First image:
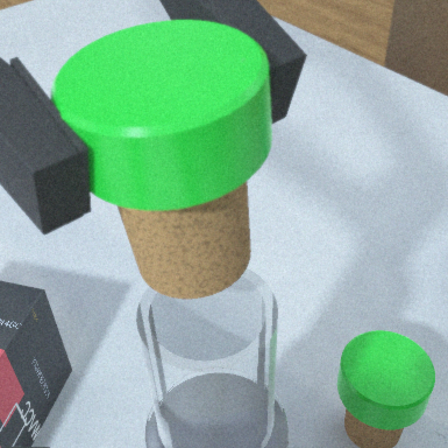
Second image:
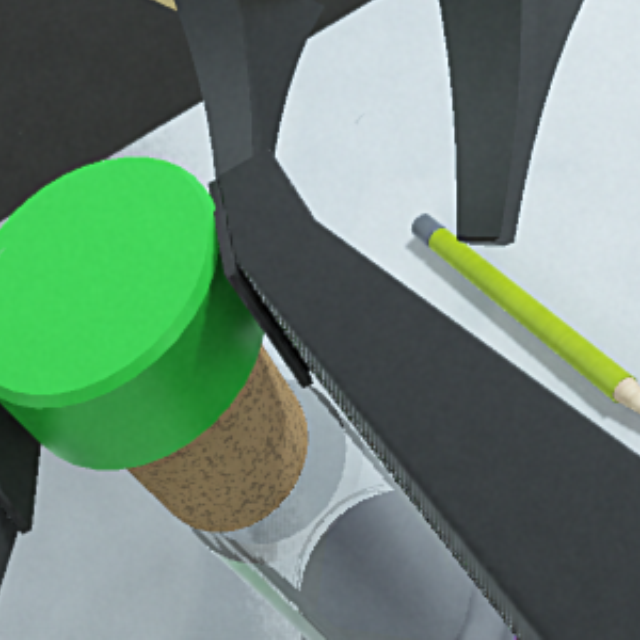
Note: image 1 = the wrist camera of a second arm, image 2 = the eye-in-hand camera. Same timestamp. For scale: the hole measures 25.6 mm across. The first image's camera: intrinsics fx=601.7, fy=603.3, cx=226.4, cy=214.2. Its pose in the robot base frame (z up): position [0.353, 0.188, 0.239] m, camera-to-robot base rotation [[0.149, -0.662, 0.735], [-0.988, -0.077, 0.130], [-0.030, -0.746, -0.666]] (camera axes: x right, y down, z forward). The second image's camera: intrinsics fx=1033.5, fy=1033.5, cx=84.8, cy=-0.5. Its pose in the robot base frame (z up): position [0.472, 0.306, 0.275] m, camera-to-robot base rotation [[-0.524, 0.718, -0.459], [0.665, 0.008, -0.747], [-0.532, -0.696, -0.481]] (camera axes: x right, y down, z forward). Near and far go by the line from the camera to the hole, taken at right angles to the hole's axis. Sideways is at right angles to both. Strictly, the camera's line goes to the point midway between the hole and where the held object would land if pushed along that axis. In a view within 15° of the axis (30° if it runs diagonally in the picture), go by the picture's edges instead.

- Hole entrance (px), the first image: (207, 311)
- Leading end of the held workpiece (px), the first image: (194, 254)
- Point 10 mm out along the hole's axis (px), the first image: (204, 280)
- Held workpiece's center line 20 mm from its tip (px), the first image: (180, 180)
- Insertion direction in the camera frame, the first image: [0.03, 0.75, 0.67]
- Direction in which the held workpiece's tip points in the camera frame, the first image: [0.10, 0.73, 0.68]
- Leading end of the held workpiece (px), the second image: (228, 446)
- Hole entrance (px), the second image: (266, 456)
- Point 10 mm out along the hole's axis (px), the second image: (236, 423)
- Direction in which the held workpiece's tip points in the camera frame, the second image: [0.47, 0.72, 0.51]
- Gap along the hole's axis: 13.0 mm
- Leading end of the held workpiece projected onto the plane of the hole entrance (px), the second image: (269, 489)
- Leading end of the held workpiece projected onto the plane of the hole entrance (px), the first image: (198, 295)

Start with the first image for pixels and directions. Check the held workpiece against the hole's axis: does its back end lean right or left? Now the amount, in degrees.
4° left

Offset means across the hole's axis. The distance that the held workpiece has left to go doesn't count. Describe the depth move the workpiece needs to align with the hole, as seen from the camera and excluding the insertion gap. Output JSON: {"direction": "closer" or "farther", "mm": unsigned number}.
{"direction": "closer", "mm": 4.7}

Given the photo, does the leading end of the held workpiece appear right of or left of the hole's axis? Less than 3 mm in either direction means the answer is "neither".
neither

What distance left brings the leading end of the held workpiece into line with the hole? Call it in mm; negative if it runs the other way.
-1.7

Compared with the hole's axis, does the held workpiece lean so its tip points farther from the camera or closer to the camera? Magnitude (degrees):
1° farther

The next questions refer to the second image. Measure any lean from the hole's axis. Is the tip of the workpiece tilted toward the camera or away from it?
away

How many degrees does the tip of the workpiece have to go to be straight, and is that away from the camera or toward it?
3°, toward the camera

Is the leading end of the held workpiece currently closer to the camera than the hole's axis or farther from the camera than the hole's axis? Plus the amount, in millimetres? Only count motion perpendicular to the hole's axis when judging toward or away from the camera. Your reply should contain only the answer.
4.0 mm closer
